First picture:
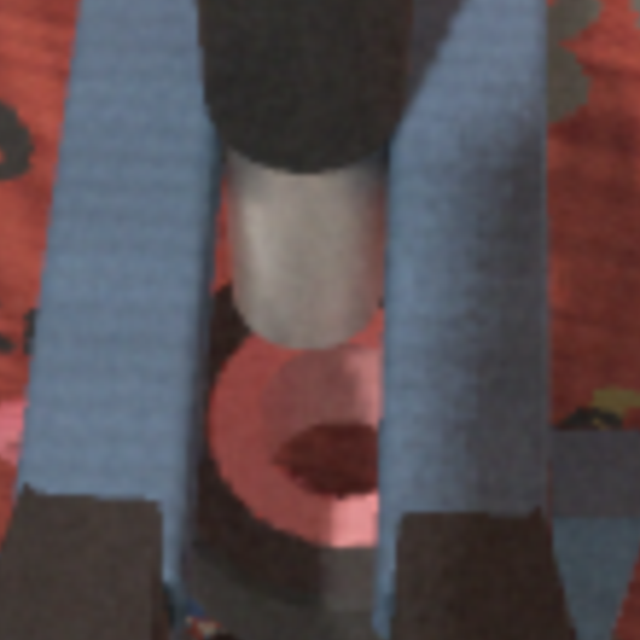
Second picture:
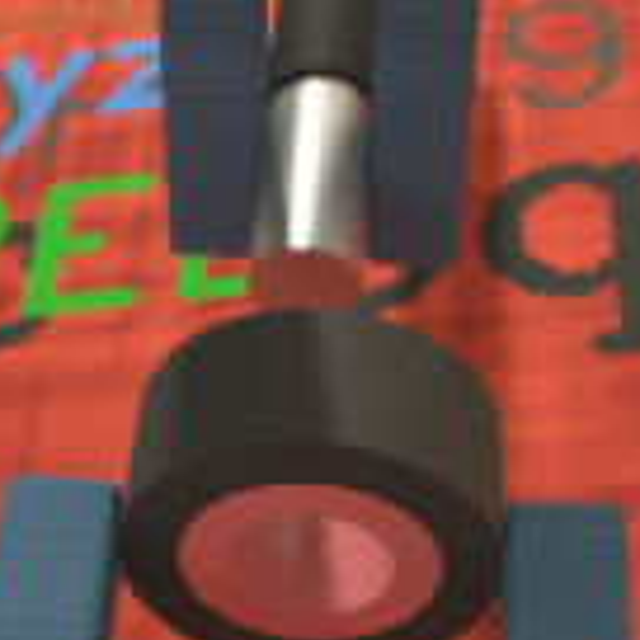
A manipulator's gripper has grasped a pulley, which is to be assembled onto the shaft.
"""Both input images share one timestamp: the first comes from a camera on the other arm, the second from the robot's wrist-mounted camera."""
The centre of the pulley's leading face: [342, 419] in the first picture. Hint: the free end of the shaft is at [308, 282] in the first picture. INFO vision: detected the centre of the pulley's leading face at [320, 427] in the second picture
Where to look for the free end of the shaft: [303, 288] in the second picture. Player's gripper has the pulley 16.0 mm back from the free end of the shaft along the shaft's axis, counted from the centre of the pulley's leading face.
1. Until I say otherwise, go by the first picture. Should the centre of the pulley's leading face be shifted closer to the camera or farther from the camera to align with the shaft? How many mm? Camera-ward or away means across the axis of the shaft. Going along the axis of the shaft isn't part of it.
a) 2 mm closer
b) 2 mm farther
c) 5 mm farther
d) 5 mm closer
b
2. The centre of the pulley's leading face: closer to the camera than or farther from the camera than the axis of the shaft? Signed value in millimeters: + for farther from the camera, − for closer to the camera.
-2
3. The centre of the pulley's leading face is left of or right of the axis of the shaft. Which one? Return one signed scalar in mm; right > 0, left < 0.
2
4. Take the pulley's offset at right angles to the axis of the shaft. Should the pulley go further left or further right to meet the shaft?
left
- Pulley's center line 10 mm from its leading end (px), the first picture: [342, 478]
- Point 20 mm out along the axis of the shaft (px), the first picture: [310, 419]
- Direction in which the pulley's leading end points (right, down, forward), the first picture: [0.07, -0.60, -0.80]
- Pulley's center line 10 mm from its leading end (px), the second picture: [312, 536]
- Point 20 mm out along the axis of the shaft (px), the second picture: [285, 483]
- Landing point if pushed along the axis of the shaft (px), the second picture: [332, 273]
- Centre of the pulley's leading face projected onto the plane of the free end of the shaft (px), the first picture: [344, 309]
